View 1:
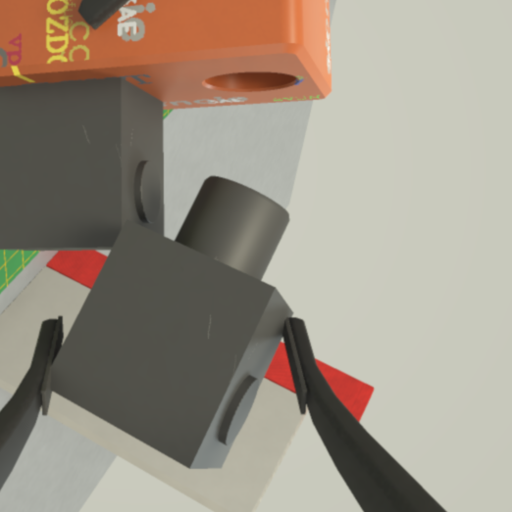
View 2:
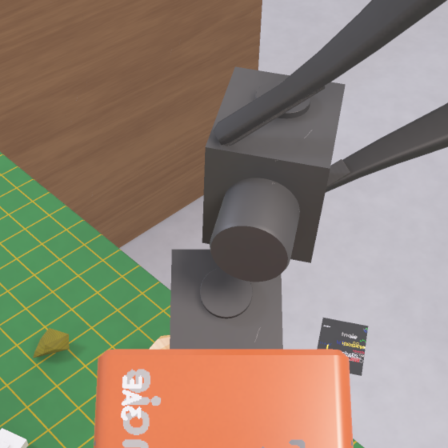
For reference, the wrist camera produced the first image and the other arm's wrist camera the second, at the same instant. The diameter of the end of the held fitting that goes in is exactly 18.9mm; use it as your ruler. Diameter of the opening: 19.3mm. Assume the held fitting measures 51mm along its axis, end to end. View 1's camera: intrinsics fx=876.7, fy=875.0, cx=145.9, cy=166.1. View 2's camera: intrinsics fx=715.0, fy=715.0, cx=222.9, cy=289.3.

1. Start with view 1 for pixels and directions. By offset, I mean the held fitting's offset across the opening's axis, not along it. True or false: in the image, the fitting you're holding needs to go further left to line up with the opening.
False

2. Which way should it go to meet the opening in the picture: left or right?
Right

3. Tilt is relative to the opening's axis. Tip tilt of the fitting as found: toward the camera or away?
As found, the tip is tilted 8° away from the camera.

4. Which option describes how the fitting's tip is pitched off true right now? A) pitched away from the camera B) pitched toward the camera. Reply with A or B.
A

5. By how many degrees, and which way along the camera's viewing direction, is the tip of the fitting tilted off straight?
8° away from the camera

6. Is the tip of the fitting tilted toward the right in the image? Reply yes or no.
yes

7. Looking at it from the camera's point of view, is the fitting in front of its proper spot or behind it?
front

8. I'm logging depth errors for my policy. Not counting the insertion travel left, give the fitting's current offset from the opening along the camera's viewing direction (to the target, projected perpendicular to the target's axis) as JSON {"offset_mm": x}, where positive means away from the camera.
{"offset_mm": -5}

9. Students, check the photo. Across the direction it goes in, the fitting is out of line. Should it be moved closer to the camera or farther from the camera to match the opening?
Farther
